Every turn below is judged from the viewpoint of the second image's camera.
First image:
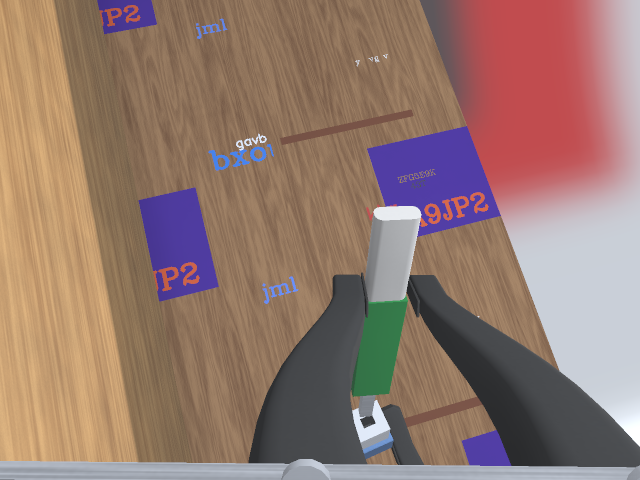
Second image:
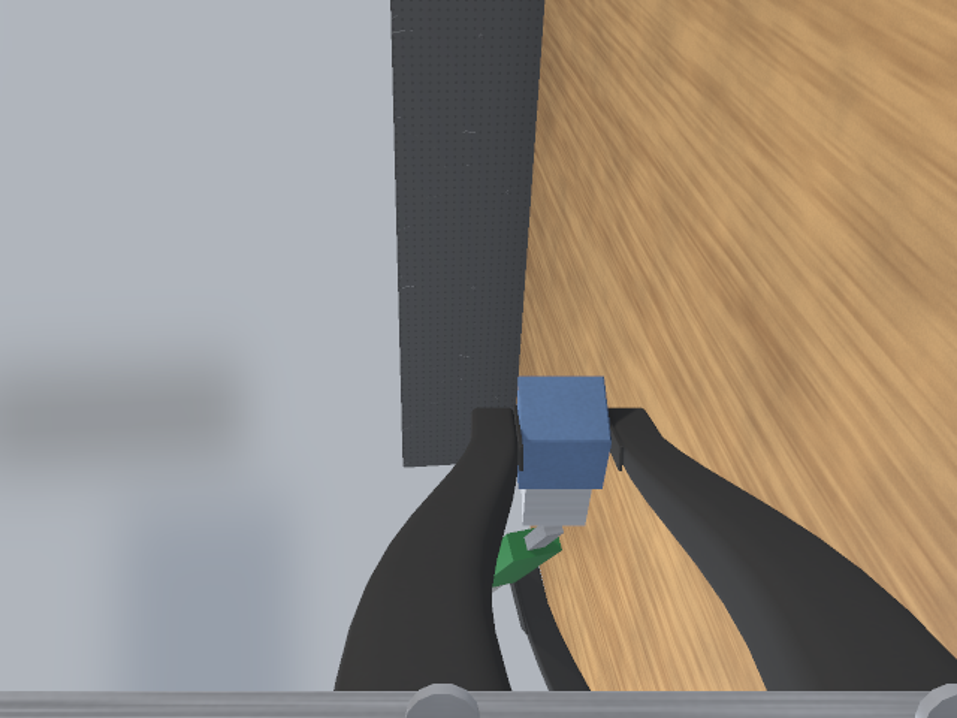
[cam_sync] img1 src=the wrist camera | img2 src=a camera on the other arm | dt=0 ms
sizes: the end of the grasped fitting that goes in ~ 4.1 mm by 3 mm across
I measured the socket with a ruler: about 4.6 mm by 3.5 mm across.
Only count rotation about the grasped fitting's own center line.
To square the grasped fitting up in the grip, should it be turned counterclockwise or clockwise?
counterclockwise
